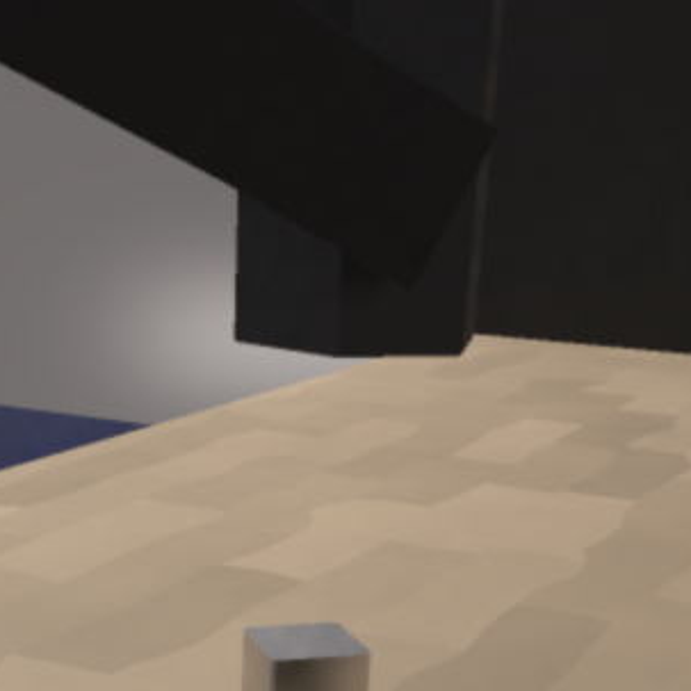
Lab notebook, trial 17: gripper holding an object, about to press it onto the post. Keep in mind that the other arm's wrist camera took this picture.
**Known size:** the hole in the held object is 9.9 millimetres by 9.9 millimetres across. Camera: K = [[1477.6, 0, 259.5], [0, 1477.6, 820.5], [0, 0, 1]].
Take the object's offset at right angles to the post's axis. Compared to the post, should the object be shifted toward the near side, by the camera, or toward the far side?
Toward the near side, 8.8 mm.
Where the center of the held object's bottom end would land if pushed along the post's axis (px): (340, 613)
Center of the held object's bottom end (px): (356, 341)
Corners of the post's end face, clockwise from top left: (241, 627), (337, 621), (373, 653), (272, 660)
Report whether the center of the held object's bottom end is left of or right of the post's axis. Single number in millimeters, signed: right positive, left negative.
3.1
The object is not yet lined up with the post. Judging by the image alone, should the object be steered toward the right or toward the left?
Toward the left
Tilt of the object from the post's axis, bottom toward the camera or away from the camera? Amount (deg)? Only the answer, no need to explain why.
0°
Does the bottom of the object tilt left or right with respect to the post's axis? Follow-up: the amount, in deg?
0°
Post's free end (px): (306, 640)
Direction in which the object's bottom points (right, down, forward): [-0.03, 0.90, 0.43]
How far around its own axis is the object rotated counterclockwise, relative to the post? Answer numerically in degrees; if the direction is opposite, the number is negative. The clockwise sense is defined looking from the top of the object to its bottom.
1
